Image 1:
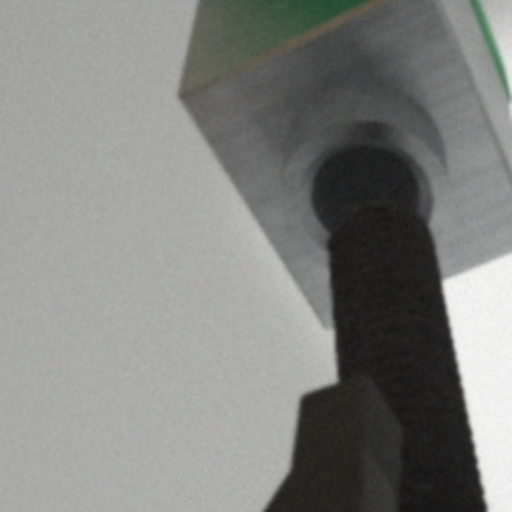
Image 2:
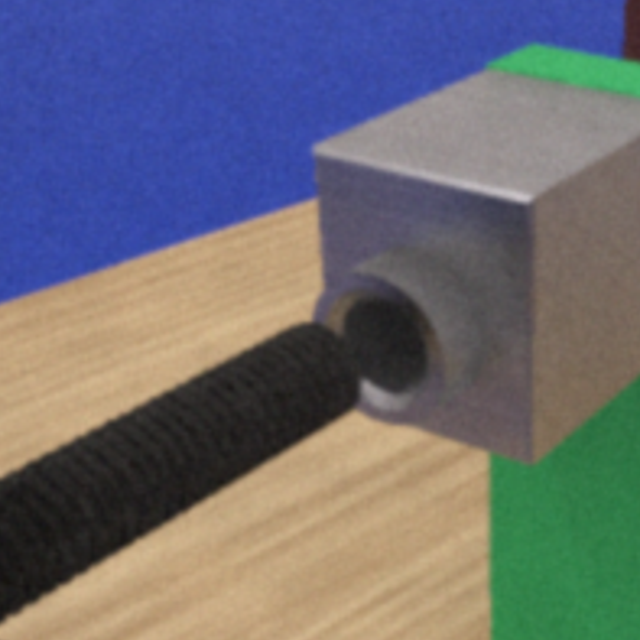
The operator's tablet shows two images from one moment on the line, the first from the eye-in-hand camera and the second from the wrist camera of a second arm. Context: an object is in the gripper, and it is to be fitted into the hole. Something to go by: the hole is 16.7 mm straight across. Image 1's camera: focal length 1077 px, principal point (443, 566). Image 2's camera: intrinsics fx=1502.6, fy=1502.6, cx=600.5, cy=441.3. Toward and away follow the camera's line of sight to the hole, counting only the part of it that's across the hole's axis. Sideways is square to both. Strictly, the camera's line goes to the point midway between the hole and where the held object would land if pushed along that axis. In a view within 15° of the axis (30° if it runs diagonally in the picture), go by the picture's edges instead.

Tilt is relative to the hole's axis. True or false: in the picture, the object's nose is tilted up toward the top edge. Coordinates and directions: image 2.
False

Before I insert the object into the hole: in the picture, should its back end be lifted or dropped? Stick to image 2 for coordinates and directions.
Dropped

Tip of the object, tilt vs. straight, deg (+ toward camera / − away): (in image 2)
2°

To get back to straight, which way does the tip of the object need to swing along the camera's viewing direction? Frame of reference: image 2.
Away from the camera

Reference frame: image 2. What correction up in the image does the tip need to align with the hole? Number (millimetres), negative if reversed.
-2

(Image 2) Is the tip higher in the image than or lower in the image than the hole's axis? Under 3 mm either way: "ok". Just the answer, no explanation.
ok
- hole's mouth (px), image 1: (365, 203)
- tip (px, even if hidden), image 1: (381, 248)
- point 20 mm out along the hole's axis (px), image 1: (367, 278)
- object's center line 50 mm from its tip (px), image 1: (413, 480)
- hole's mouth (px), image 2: (377, 350)
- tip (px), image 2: (324, 367)
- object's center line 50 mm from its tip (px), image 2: (63, 513)
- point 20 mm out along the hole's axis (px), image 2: (296, 402)
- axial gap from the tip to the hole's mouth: 11 mm
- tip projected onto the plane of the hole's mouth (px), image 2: (368, 340)
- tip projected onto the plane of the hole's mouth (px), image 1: (379, 207)

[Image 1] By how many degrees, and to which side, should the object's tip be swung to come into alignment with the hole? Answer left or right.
3 degrees, right

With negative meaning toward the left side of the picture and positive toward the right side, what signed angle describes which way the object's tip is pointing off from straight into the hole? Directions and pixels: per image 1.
-3°
